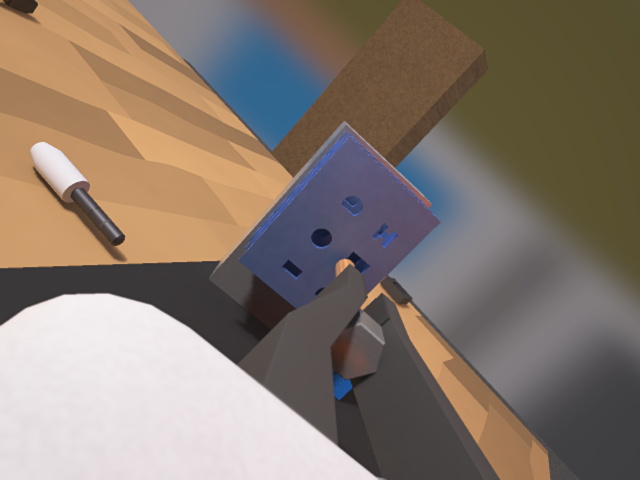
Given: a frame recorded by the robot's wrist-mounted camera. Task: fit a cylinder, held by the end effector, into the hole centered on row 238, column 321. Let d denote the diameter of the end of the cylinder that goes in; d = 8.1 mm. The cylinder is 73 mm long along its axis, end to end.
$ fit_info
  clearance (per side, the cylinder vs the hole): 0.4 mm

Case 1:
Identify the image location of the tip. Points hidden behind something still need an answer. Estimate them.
(344,268)

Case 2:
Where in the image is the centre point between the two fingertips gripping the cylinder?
(352,304)

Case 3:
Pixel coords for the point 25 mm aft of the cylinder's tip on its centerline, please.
(347,289)

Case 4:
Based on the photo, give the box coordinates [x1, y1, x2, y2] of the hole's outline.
[310, 228, 332, 248]

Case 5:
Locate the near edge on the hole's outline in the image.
(321,228)

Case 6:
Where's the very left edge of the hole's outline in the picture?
(310,238)

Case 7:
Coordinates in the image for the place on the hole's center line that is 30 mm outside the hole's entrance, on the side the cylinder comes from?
(320,262)

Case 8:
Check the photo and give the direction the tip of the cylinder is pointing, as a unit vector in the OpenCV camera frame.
[0.02, -0.26, 0.97]

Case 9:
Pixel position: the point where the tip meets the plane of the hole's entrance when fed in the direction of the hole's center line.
(344,264)

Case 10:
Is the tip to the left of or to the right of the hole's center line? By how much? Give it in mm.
9.4 mm right

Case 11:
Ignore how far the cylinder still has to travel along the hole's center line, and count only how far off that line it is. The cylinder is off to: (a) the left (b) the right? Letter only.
b

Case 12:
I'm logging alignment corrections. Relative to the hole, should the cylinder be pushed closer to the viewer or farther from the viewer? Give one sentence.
It should be pushed closer to the viewer.

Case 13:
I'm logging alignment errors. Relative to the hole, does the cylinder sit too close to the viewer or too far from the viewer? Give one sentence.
It sits too far from the viewer.

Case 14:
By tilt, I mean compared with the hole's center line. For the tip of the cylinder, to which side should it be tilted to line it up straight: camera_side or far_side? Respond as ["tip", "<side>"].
["tip", "camera_side"]

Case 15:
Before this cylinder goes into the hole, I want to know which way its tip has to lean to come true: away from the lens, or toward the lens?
Toward the lens
